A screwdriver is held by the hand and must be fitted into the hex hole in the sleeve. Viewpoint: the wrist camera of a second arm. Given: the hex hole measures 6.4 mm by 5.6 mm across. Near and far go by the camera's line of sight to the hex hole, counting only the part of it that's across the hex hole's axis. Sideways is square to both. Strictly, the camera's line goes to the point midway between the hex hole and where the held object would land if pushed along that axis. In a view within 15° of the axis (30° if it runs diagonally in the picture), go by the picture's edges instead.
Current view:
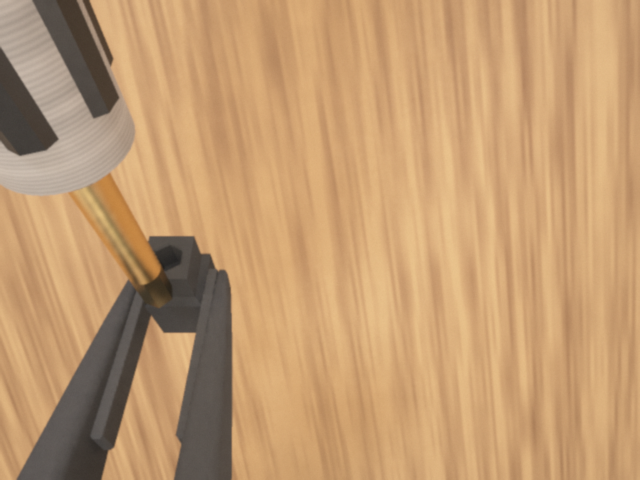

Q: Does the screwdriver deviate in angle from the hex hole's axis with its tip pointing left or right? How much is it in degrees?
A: 0 degrees
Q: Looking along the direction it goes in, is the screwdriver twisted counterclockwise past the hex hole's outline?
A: Yes.
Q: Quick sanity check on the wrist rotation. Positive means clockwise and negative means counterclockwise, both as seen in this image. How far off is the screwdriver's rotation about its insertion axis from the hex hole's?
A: -11°
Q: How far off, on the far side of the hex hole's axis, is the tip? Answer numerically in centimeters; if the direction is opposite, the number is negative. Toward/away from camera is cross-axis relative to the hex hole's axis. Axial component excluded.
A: -0.79
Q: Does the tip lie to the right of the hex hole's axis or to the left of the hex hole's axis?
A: Left
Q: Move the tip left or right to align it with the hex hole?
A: Right
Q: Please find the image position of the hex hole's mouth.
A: [167, 256]
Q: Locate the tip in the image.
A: [159, 295]
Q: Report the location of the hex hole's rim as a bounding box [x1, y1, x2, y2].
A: [152, 244, 181, 269]
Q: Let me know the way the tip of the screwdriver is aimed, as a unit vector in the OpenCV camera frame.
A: [-0.01, 0.55, 0.83]
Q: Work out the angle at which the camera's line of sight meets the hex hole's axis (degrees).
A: 36 degrees
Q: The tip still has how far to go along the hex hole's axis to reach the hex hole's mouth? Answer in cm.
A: 0.08 cm
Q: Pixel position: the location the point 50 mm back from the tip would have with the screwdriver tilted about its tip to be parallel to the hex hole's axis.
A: [24, 78]
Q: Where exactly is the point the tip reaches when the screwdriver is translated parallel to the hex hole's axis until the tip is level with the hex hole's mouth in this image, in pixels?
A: [160, 297]
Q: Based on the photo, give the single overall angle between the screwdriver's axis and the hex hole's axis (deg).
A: 0 degrees
